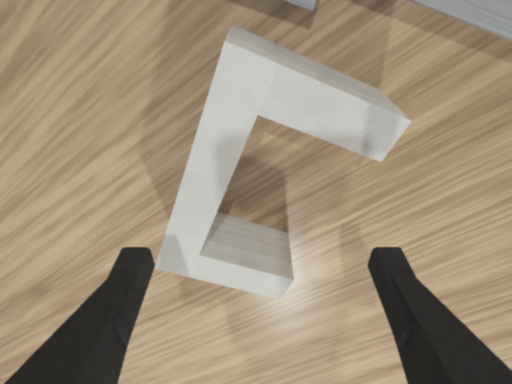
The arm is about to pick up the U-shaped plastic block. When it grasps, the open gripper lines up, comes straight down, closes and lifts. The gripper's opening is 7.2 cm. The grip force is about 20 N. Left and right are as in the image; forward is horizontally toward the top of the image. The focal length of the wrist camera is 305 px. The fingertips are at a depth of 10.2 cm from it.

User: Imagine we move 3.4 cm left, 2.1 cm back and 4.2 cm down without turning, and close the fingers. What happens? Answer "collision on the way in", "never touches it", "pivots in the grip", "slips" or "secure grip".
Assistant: secure grip

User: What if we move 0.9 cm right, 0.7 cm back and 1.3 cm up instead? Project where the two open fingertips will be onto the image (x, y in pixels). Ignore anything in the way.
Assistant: (175, 303) and (405, 303)

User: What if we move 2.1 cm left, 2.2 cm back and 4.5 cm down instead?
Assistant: (145, 218) and (290, 218)

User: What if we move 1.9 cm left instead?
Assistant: (95, 257) and (312, 257)

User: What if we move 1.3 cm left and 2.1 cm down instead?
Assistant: (135, 215) and (320, 215)

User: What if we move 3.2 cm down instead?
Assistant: (174, 199) and (346, 198)

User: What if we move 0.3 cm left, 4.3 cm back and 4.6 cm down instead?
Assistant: (187, 246) and (320, 246)
